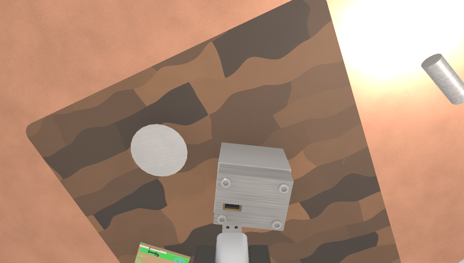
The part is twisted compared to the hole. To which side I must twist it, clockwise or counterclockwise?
Clockwise
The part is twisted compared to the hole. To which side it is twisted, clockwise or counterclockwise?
Counterclockwise
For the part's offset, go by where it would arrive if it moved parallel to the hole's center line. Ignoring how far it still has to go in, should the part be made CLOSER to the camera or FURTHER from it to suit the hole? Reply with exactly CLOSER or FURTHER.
CLOSER
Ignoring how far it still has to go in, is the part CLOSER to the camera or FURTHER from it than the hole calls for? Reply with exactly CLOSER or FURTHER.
FURTHER
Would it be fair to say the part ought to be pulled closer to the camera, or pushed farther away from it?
pulled
